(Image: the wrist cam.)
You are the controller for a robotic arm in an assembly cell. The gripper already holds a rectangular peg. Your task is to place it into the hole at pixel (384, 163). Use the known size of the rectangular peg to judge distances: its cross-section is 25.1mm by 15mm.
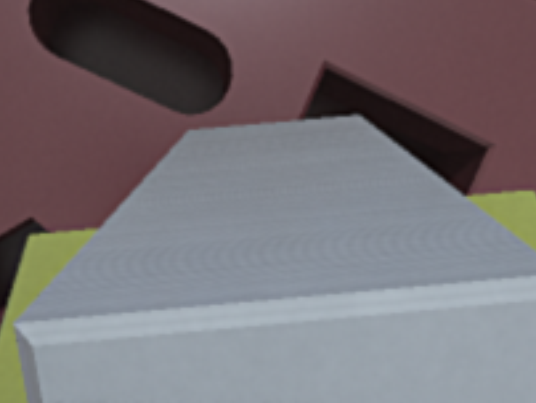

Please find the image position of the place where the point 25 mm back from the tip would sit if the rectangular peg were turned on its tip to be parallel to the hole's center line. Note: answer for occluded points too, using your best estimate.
(298, 171)
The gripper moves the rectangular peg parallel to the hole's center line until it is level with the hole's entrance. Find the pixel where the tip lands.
(276, 173)
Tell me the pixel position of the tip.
(278, 173)
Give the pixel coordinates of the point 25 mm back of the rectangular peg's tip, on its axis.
(281, 196)
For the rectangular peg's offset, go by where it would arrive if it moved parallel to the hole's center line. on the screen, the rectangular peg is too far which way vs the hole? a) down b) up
a
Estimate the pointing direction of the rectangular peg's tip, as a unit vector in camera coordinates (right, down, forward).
[-0.05, -0.32, 0.95]
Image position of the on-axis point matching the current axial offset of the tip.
(390, 163)
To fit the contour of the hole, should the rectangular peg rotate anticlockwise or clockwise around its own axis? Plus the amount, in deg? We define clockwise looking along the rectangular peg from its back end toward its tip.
29.7 degrees clockwise
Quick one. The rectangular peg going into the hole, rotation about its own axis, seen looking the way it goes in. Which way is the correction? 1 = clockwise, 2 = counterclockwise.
1
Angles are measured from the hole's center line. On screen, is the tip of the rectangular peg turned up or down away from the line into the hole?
up
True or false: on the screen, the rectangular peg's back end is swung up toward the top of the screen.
False
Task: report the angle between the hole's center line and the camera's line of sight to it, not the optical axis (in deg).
11.4
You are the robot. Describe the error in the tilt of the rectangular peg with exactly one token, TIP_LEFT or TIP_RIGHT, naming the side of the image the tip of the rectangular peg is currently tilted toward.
TIP_RIGHT
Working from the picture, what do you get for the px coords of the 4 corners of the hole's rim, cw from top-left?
(326, 66), (490, 147), (440, 255), (277, 180)
